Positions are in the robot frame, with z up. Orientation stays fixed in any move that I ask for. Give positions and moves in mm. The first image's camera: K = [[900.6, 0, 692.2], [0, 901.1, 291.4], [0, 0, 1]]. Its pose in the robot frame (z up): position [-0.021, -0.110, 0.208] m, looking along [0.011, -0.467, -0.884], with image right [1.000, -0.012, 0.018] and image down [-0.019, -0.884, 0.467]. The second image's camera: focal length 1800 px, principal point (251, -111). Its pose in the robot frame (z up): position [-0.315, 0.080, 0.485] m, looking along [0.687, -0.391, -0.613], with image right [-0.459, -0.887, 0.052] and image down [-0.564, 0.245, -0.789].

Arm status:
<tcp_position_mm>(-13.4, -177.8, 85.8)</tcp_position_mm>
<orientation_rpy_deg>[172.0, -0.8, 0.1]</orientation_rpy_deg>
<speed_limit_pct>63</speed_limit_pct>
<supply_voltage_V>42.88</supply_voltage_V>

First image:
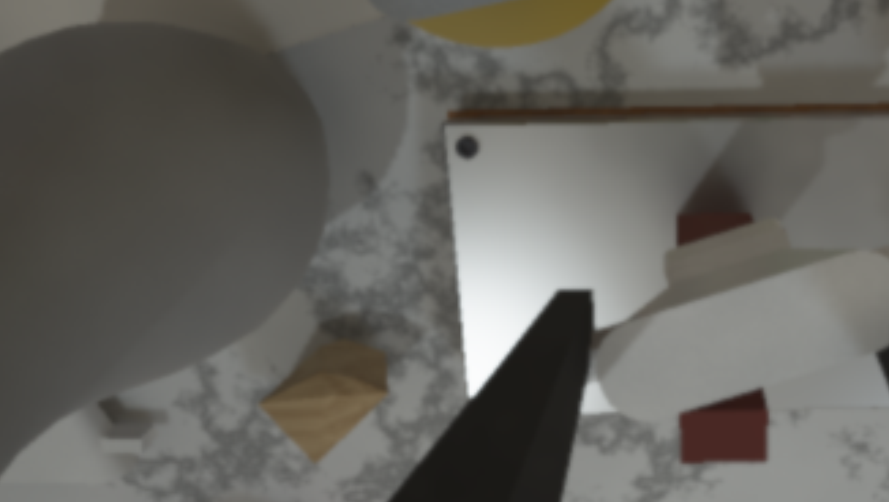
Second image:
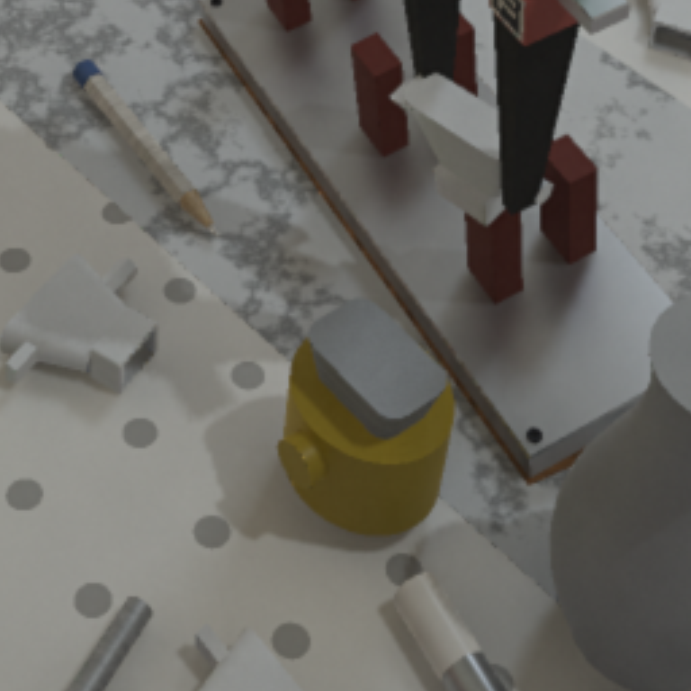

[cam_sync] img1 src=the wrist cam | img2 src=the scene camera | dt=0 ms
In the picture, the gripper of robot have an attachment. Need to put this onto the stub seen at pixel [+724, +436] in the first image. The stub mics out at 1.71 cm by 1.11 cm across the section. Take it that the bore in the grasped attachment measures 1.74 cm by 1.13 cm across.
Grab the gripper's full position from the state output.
(-13.4, -177.8, 85.8)

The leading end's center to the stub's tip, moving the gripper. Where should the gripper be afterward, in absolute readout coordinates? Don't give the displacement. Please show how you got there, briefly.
Now at (-13.4, -177.8, 85.8)
Move by (-1.3, -34.0, 2.8)
x: -13.4 - 1.3 = -14.7
y: -177.8 - 34.0 = -211.8
z: 85.8 + 2.8 = 88.6
So: (-14.7, -211.8, 88.6)
